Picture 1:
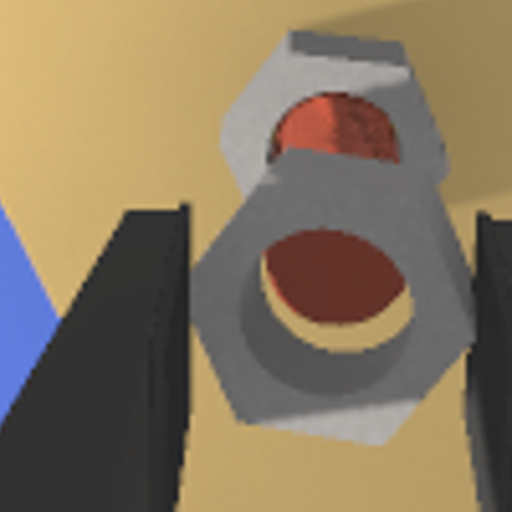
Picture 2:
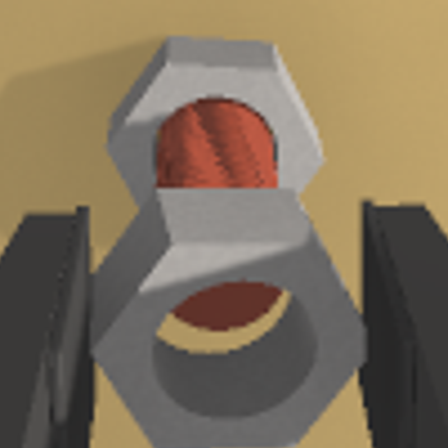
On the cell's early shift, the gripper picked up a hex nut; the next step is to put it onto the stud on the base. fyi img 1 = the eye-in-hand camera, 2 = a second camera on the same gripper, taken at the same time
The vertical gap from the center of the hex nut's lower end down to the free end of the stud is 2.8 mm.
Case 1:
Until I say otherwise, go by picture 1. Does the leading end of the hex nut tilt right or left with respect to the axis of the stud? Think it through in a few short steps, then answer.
Leading end at [342, 274]
10 mm back along its center line: [325, 313]
If it were straight, that would be at [344, 323]
The difference has a component of 18.4 px left
At about 13.67 px/mm, that's 18.4 / 13.67 = 1.3 mm
Its back end leans asin(1.3 / 10) = 7° that way, so its leading end points right
Final answer: Right
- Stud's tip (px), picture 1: [338, 261]
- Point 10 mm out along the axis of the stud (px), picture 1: [339, 308]
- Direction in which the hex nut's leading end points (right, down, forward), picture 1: [0.15, -0.31, 0.94]
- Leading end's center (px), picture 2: [215, 288]
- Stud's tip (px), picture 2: [218, 273]
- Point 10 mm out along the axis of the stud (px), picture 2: [220, 327]
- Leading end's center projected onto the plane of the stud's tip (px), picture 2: [214, 274]
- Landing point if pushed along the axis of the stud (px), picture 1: [342, 261]
